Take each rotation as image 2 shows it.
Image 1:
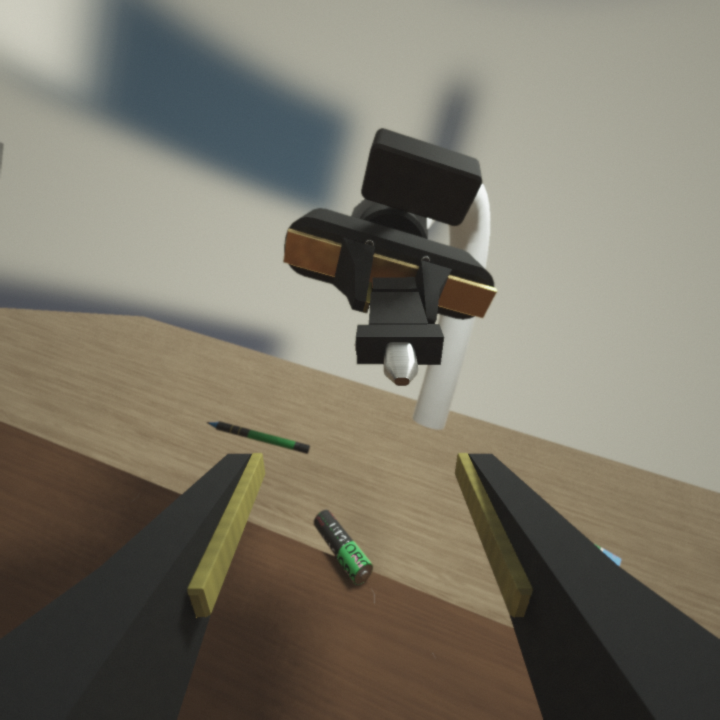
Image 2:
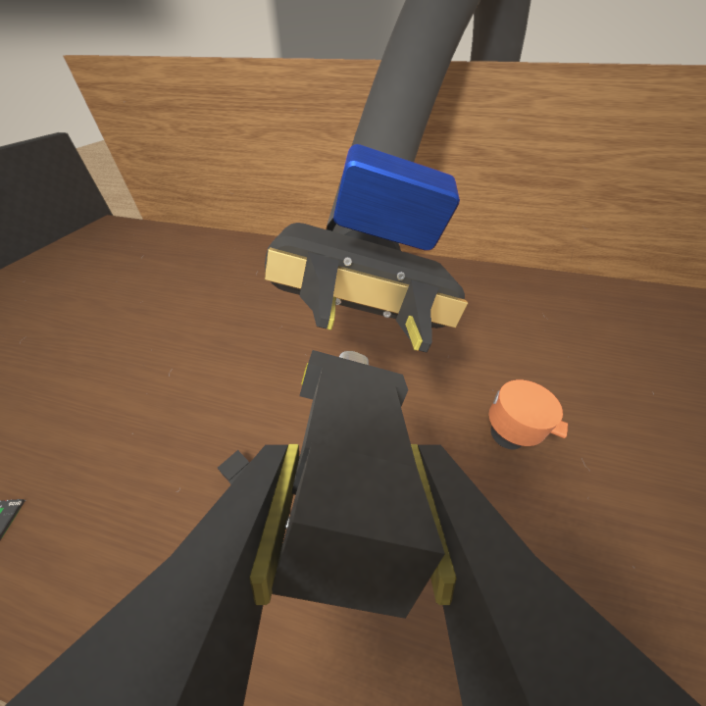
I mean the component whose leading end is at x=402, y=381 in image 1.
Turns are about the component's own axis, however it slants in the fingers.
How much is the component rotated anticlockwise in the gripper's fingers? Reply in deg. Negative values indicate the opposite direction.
-17
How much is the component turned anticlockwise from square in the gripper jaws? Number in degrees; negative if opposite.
-17
